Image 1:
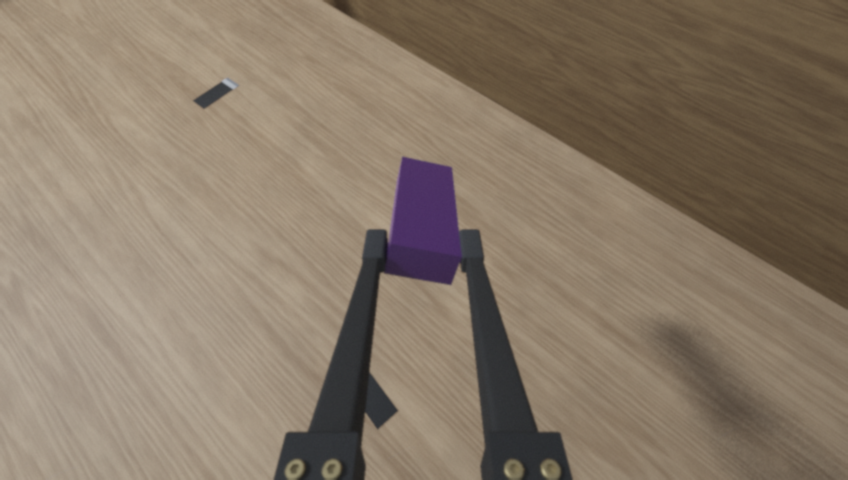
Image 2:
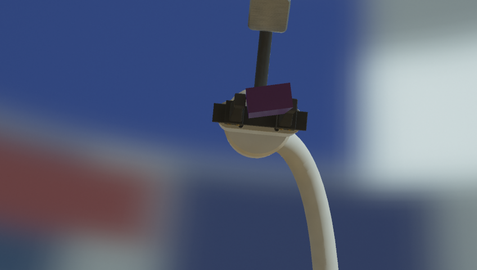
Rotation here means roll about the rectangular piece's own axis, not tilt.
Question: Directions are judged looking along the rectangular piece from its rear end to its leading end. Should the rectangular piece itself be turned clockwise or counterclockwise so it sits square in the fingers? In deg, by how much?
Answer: 13° counterclockwise

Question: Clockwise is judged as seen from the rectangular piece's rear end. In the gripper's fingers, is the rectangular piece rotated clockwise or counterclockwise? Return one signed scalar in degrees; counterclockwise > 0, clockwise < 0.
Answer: -13
